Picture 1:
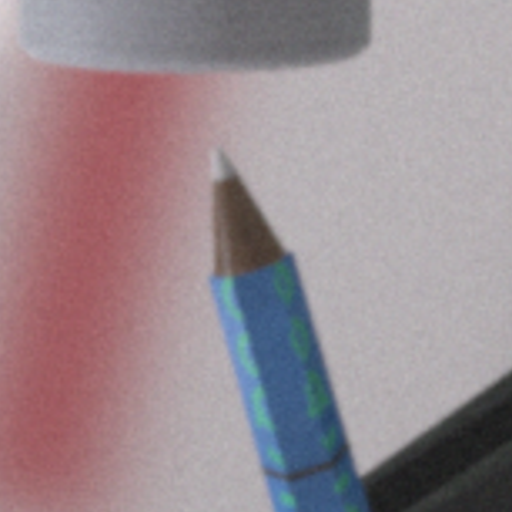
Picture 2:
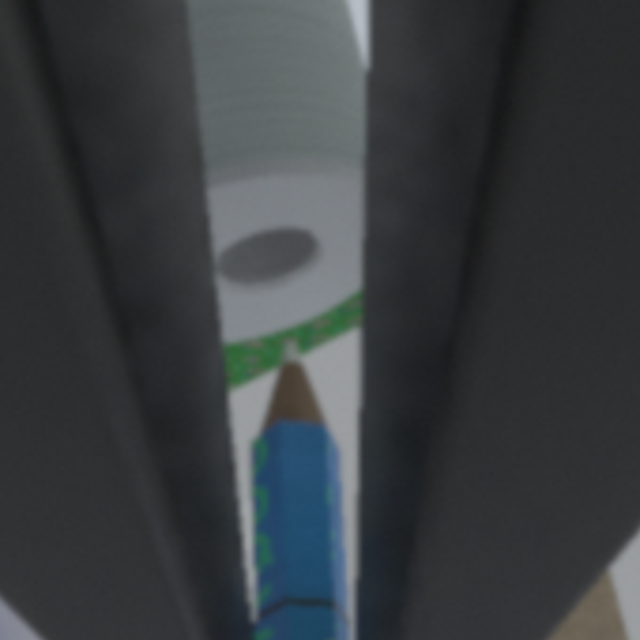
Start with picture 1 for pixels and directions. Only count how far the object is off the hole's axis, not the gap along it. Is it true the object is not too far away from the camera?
No
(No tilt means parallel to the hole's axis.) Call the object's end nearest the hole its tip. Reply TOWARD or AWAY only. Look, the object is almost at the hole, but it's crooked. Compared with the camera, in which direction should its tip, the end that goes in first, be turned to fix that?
TOWARD
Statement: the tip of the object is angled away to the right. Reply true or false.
false
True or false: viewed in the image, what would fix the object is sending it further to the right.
False
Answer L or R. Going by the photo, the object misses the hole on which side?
R
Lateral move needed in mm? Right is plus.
-2.6 mm
